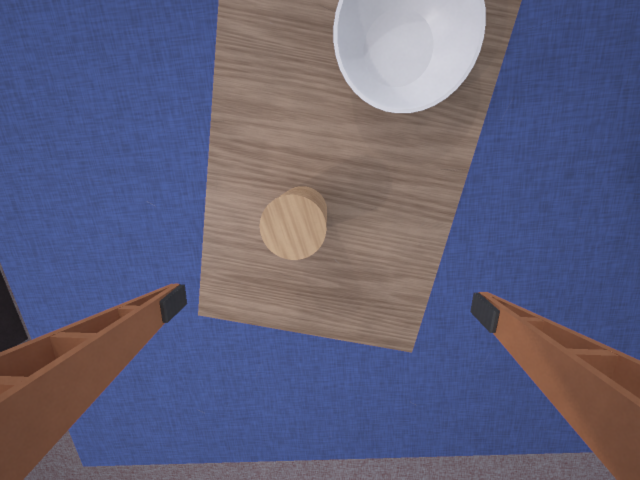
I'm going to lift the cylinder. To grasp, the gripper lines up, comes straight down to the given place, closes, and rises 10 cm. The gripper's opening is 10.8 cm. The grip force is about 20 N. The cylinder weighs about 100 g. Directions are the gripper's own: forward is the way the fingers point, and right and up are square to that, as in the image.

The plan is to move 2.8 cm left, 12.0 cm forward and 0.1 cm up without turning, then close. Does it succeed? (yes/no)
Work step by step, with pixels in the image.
Open fingertips: [225, 224] and [360, 227]
Their height above the table: 7.6 cm
Way in: clear.
The fingers overlap it by 0.4 cm from their tips.
Width at the pads: 5.1 cm
Once gripped, the pads press on it head-on.
Weight: about 100 g
Center of mass: [298, 218], 0.1 cm horizontally from the middle of where it's gripped
The pads can hold that.
Answer: yes
